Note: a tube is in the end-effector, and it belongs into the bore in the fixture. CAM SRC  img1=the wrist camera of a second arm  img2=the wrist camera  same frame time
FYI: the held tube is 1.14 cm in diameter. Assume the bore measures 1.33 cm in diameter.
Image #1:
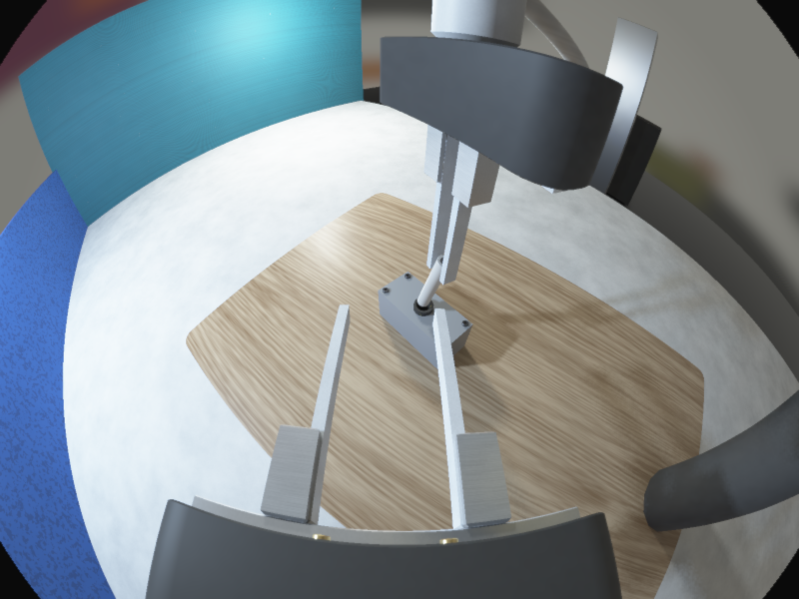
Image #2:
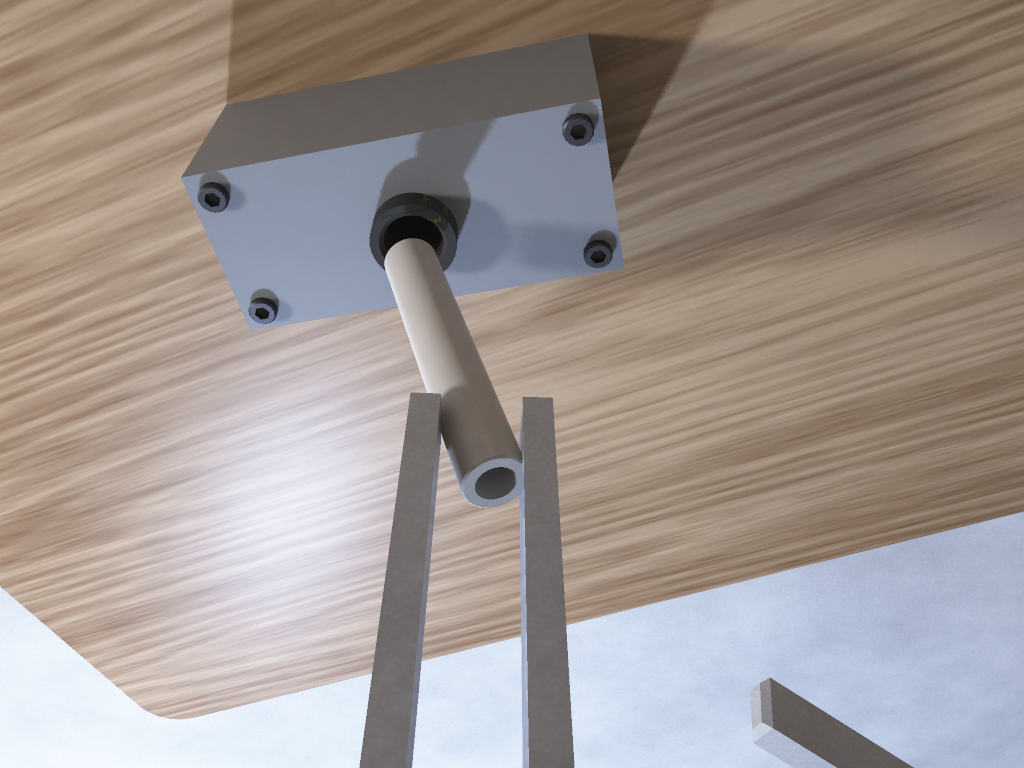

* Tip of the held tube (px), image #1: (423, 301)
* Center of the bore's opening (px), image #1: (423, 304)
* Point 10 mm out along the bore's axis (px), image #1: (424, 298)
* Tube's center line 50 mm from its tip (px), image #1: (437, 274)
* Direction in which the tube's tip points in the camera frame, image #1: [-0.15, 0.40, 0.90]
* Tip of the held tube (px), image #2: (410, 261)
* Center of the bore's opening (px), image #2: (413, 244)
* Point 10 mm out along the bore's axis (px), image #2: (409, 267)
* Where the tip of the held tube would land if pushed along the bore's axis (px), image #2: (412, 247)
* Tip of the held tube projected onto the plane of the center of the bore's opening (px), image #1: (422, 304)
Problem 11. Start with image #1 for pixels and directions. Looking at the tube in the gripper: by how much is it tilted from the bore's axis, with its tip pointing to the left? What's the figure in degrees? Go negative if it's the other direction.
+9.8
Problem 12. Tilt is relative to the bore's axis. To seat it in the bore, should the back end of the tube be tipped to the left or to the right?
left
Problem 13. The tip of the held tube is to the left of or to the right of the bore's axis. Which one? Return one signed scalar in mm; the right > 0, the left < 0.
-0.7
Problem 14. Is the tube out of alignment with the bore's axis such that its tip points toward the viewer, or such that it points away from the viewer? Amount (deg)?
Away, 12.6°
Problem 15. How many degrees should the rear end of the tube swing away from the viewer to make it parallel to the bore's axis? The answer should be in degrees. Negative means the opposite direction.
+12.6
